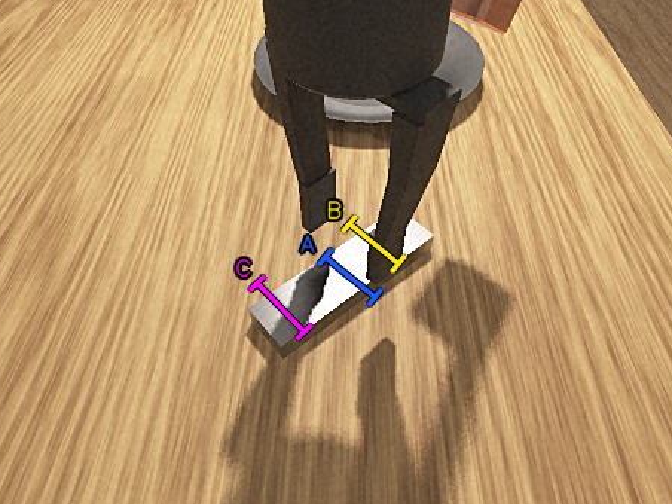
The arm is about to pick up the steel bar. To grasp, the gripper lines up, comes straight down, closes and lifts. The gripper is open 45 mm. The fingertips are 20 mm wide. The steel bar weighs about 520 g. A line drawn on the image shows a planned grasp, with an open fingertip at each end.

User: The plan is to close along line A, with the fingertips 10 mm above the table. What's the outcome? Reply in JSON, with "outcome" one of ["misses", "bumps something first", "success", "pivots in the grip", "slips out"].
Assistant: {"outcome": "success"}
